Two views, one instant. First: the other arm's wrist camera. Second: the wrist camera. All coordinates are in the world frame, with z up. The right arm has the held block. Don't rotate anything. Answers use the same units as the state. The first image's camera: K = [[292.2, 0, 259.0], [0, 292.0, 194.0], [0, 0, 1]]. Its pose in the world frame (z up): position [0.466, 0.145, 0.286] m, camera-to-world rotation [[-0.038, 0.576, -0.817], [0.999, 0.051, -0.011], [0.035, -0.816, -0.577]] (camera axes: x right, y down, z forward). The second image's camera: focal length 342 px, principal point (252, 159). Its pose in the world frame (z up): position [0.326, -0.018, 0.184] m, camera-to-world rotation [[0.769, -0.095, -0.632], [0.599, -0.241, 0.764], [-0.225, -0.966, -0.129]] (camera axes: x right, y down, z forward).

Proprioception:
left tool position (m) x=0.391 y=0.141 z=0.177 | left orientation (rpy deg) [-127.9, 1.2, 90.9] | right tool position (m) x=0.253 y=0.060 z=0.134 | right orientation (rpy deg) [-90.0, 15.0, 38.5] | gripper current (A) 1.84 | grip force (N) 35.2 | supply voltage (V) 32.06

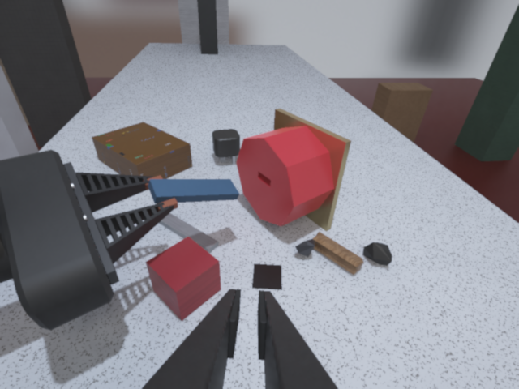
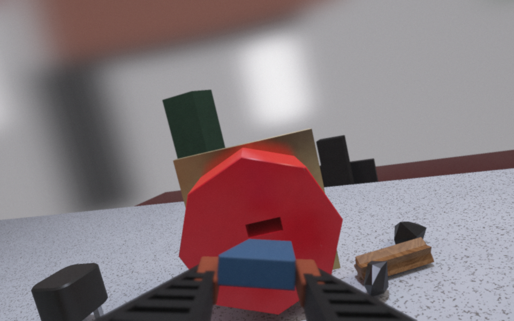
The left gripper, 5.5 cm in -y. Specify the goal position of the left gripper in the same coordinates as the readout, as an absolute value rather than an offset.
x=0.391 y=0.086 z=0.177

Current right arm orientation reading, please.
[-90.0, 15.0, 38.5]
